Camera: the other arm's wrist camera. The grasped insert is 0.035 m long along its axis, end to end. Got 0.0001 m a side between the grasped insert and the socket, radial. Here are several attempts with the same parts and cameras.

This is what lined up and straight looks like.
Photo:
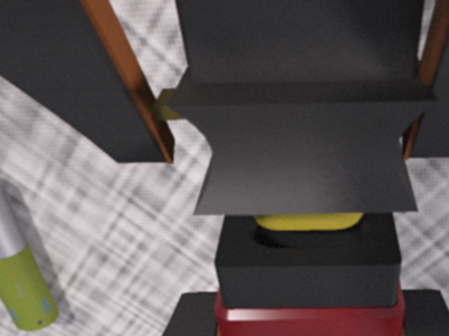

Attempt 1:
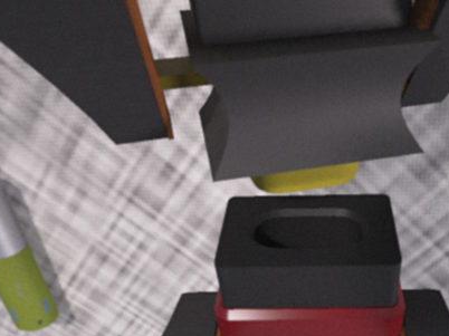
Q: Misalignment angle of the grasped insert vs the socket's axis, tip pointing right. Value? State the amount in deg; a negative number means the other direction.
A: 0
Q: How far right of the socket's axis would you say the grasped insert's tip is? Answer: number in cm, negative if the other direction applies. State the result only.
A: -0.03
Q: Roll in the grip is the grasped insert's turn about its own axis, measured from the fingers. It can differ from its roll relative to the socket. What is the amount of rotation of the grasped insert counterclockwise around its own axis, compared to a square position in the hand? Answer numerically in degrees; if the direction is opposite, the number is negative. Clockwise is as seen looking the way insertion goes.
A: 0
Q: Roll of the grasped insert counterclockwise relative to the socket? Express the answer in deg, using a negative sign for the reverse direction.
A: 14
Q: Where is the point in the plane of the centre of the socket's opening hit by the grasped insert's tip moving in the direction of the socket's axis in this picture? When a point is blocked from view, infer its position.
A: (305, 206)

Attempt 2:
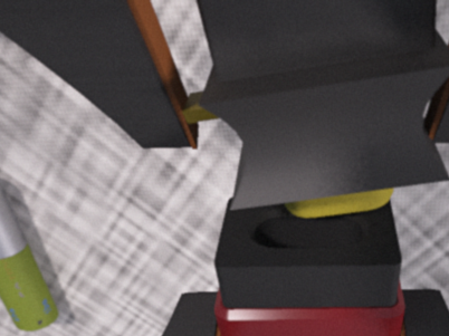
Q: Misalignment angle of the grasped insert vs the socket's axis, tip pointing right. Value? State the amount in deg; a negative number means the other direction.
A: 7
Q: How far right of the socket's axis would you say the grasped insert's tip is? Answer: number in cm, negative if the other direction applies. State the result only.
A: 0.48
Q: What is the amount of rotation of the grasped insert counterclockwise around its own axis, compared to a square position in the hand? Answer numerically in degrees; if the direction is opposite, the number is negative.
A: 1
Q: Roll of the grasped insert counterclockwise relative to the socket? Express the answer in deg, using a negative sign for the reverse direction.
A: 1
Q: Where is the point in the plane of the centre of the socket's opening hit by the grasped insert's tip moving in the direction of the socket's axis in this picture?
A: (338, 216)

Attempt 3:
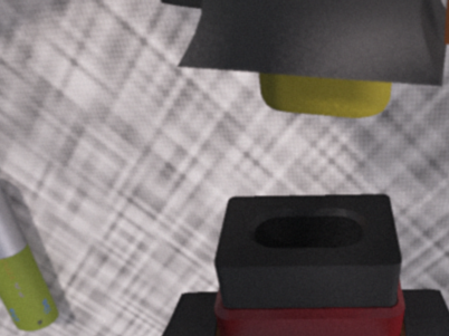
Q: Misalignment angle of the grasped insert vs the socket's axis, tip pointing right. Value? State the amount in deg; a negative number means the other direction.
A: 0
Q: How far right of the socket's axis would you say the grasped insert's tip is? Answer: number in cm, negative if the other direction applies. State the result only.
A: 0.27
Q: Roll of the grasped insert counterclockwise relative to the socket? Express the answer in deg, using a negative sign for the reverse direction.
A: -13
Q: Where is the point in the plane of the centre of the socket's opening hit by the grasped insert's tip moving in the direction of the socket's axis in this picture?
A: (324, 219)

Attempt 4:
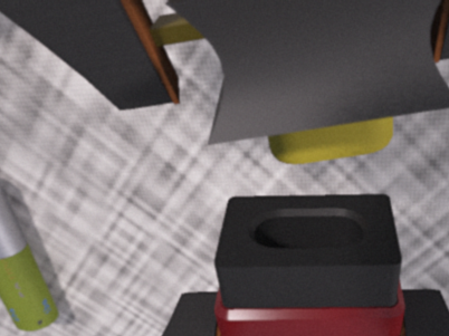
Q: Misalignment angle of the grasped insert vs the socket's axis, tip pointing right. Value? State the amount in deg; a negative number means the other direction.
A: 6
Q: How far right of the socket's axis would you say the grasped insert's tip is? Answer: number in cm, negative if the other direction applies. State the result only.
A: 0.36
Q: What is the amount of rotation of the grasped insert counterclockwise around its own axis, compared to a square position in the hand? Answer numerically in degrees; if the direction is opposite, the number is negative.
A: 0
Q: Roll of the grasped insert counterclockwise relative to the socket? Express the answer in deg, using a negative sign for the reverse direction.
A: 3
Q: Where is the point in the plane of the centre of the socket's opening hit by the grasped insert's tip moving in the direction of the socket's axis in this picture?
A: (330, 223)

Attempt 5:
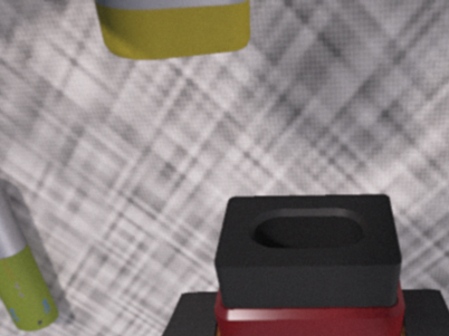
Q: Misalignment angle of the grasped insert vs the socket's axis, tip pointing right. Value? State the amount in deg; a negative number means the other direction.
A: -5
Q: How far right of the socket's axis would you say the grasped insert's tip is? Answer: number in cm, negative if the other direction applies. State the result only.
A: -1.41
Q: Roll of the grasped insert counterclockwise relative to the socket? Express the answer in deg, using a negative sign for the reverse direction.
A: 31
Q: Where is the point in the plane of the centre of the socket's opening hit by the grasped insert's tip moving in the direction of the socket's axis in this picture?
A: (218, 229)
